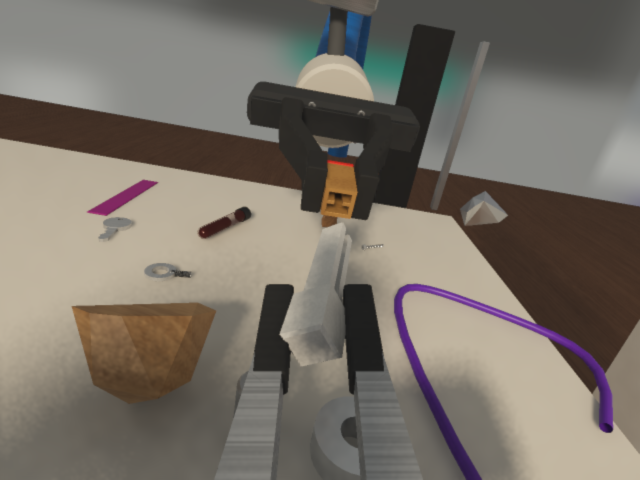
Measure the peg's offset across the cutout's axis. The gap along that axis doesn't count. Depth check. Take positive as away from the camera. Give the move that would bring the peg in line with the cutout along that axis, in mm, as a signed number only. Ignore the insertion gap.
-4.0
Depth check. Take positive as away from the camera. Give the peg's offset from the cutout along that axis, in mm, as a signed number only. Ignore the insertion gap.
+4.0
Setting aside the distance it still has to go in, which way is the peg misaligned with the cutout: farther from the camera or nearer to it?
Farther
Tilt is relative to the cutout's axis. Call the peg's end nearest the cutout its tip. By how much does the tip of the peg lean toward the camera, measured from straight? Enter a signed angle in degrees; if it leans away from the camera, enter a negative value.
-5°
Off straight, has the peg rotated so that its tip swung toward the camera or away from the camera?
Away from the camera
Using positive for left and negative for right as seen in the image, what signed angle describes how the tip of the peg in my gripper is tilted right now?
-8°
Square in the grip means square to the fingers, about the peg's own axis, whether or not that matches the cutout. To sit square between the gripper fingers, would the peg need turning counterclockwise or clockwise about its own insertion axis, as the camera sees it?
Clockwise
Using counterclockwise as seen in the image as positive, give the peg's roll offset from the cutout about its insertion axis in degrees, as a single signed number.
36
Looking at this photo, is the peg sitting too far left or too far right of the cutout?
It's sitting too far left.
